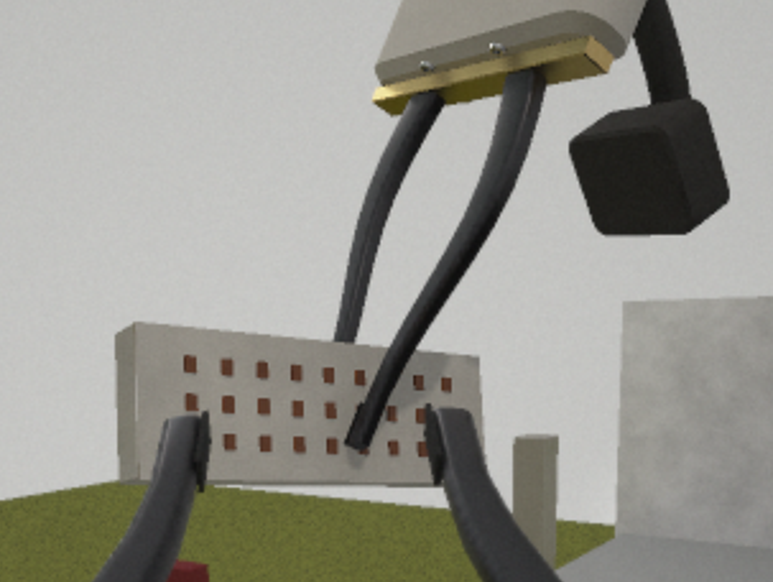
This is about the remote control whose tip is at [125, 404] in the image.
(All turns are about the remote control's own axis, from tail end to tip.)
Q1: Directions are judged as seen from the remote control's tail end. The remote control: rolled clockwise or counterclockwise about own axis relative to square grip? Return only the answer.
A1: clockwise
